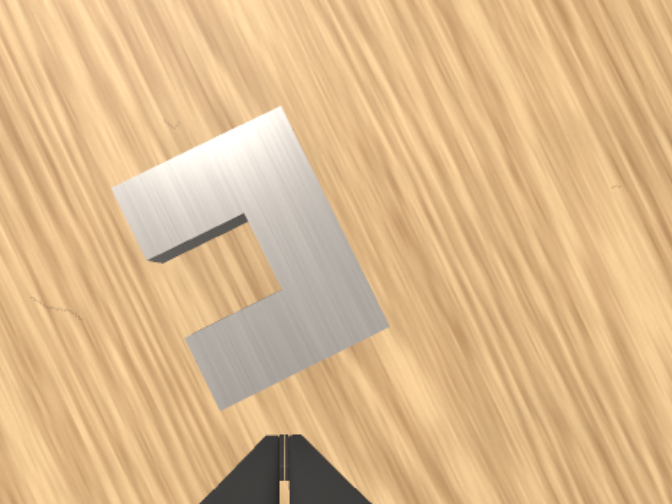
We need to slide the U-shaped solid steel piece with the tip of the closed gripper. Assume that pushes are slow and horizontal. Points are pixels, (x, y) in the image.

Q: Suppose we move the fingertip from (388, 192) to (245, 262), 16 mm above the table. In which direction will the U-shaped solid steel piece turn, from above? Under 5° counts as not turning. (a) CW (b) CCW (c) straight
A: c
